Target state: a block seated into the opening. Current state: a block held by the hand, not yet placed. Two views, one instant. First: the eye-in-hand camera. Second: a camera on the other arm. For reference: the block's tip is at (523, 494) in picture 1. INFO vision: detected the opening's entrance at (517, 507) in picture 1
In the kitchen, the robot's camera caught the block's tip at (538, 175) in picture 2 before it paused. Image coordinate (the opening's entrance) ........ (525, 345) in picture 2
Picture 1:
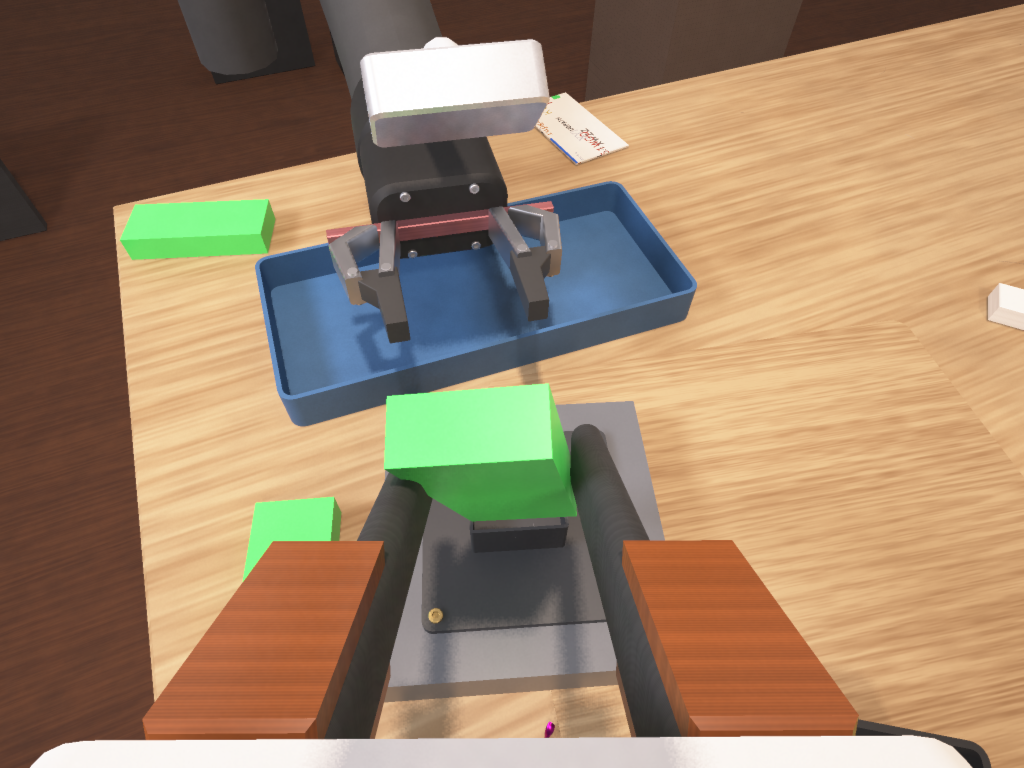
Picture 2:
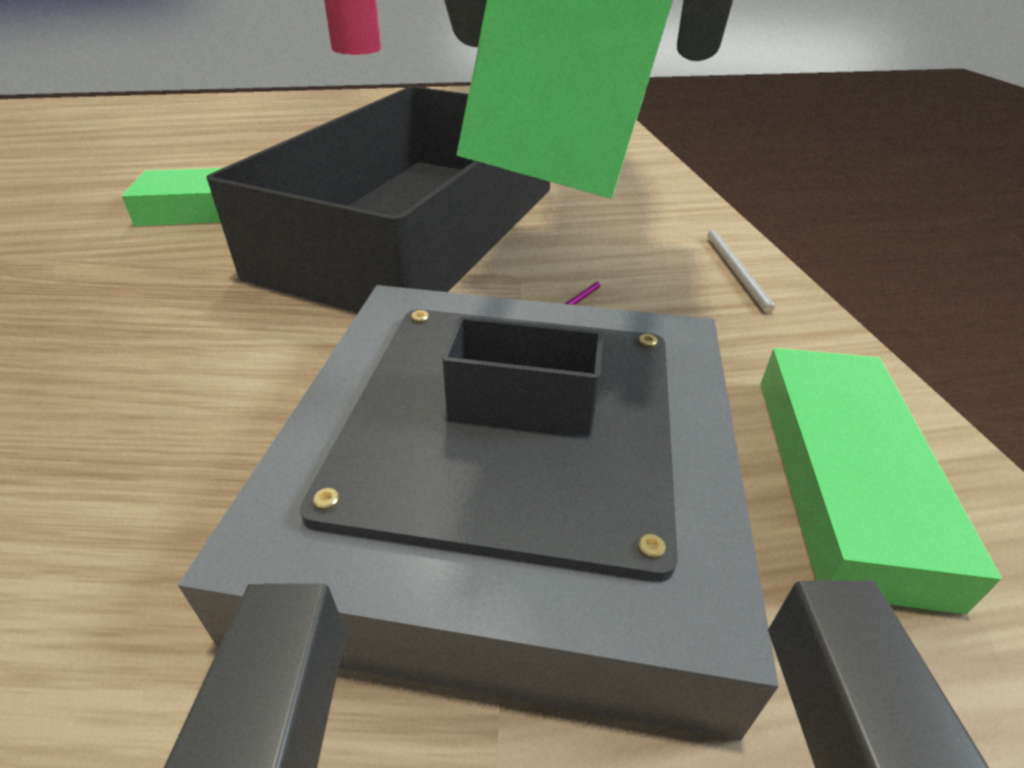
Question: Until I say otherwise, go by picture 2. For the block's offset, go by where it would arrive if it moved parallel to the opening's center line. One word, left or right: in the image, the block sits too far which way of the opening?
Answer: right
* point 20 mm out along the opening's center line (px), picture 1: (518, 483)
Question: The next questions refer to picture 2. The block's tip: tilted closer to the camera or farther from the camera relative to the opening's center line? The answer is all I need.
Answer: closer
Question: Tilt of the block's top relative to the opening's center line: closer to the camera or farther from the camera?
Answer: farther
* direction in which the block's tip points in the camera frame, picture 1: [0.15, 0.32, 0.93]
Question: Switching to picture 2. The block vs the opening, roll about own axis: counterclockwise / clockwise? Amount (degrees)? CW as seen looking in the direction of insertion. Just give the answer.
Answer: clockwise, 4°
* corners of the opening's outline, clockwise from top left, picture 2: (462, 319), (598, 333), (594, 373), (447, 357)
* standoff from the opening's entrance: 38 mm
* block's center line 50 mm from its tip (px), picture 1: (496, 462)
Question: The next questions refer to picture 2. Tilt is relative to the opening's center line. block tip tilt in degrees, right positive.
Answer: -12
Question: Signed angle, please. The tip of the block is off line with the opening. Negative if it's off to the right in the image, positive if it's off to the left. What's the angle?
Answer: 12°
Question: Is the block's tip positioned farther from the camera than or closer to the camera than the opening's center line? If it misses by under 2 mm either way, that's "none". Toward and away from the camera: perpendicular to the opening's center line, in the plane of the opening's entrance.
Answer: farther
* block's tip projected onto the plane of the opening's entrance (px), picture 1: (520, 540)
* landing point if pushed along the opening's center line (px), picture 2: (532, 314)
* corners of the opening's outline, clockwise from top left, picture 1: (471, 490), (560, 485), (565, 524), (473, 530)
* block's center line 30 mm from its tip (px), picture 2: (576, 26)
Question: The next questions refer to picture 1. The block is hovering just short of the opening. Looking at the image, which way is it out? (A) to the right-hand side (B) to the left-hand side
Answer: A
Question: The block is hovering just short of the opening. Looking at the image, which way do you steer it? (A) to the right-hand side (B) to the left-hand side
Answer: B
